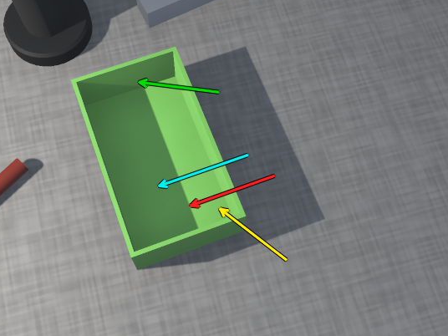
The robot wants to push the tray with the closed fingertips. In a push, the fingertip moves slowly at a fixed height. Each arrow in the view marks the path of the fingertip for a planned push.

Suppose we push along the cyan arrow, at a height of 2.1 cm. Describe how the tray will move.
It slides, and turns clockwise by about 30° (seen from above).
